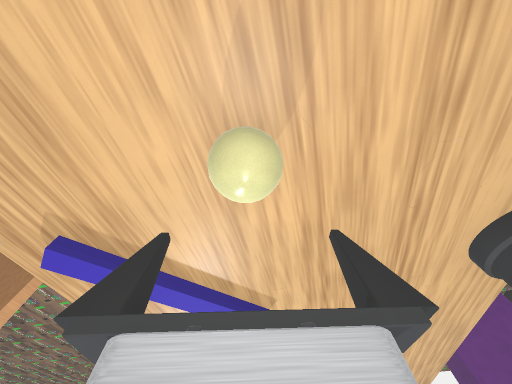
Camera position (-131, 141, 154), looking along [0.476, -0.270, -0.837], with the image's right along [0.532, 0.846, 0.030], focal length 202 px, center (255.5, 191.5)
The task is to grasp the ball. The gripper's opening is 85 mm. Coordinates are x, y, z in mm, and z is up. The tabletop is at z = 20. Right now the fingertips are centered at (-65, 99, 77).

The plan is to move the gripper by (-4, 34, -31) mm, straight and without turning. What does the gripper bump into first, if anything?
The ball

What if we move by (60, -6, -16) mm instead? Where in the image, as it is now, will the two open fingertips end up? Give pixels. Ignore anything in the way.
(230, 271) and (344, 269)

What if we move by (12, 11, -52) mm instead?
(214, 189) and (326, 188)

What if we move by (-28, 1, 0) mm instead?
(126, 198) and (310, 195)

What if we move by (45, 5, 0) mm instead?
(229, 275) and (363, 272)

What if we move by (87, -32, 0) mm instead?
(222, 319) and (331, 316)

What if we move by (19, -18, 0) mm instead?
(170, 267) and (312, 263)

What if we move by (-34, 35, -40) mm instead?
(194, 123) and (343, 123)

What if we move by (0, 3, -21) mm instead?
(184, 209) and (322, 207)
